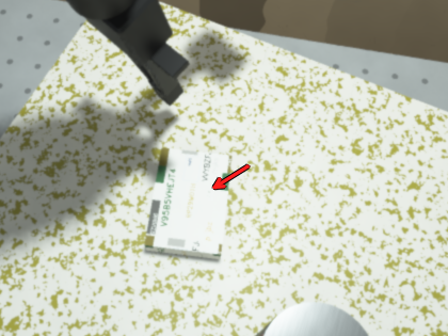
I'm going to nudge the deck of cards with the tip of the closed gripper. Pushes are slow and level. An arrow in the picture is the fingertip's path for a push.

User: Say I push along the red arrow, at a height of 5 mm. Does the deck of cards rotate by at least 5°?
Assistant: Yes.
